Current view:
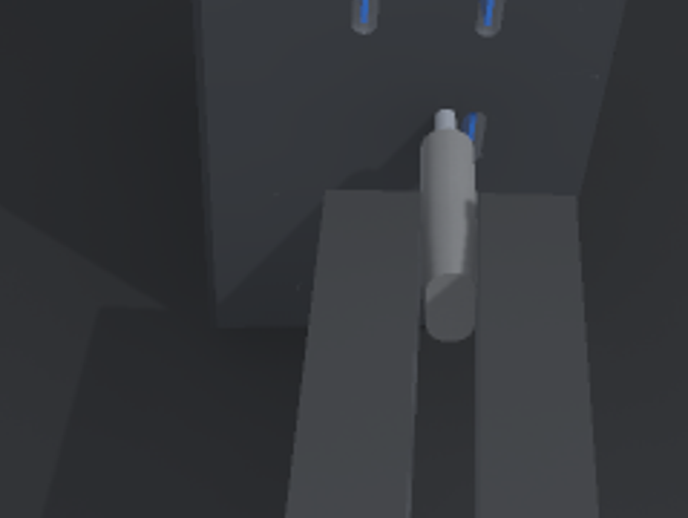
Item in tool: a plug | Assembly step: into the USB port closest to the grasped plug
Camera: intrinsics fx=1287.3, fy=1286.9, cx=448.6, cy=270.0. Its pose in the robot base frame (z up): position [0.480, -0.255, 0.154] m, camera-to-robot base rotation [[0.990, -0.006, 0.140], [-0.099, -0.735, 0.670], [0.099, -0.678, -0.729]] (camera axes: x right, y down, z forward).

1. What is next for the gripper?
Swing the plug's tail end 4° right and 3° to the far side, pivoting on its tip. Turn it 5° clockwise, as seen from its tail end. Shift the plug 3.4 mm right and 1.9 mm to the far side. Then guide it straight in.
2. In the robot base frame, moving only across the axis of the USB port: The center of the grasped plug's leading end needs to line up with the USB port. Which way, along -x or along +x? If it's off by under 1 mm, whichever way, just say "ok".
+x
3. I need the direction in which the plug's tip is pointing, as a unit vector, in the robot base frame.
[0.08, 1.00, -0.03]
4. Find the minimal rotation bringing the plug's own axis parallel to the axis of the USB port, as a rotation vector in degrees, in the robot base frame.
[2, 0, 5]
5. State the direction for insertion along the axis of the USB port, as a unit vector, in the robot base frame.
[0.00, 1.00, 0.00]
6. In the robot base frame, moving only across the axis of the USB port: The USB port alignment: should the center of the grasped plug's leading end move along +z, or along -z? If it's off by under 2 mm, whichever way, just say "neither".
neither
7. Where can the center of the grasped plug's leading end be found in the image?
(445, 132)
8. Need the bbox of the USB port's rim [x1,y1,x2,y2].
[458, 112, 485, 161]
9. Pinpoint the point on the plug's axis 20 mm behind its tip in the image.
(448, 237)
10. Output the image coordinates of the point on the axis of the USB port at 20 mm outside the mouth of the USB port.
(489, 245)
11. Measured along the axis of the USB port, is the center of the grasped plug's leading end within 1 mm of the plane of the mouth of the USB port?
yes
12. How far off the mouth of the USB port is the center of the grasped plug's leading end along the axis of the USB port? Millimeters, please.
0.4 mm
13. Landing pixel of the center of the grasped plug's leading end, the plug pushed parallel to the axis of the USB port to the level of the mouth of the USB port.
(445, 130)
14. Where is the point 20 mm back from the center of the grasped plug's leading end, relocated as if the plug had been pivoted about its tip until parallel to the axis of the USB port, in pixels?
(461, 241)
